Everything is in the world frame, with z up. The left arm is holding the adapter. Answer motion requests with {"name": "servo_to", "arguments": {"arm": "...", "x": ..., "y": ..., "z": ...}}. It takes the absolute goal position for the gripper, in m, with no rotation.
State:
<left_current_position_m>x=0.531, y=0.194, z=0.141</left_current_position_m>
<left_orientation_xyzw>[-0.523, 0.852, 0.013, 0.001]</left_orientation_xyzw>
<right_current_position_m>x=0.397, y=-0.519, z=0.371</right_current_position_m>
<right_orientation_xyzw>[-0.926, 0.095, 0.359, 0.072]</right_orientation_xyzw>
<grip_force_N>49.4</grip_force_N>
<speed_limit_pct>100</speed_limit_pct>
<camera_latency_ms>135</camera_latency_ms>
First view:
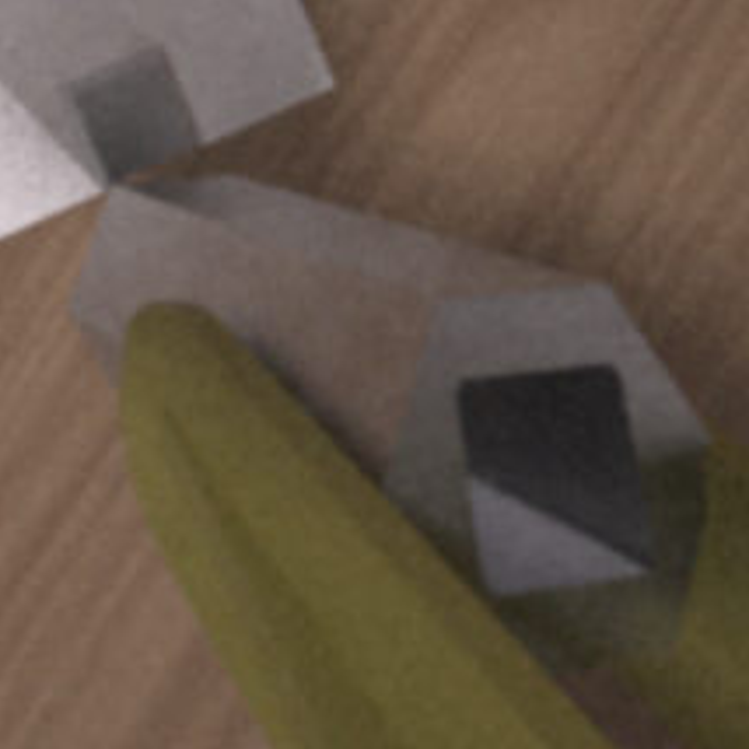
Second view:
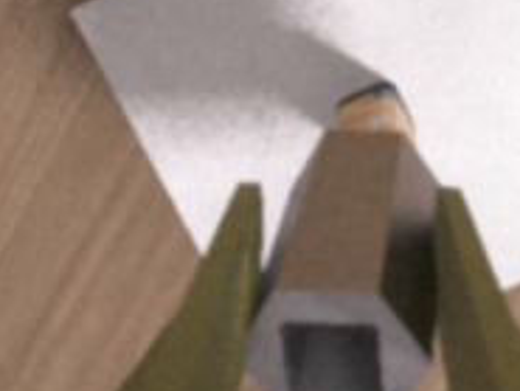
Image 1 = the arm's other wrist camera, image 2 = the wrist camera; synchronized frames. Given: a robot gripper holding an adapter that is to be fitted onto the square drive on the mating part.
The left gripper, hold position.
{"name": "servo_to", "arguments": {"arm": "left", "x": 0.531, "y": 0.194, "z": 0.141}}

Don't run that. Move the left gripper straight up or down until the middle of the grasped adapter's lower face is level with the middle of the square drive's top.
{"name": "servo_to", "arguments": {"arm": "left", "x": 0.531, "y": 0.194, "z": 0.132}}
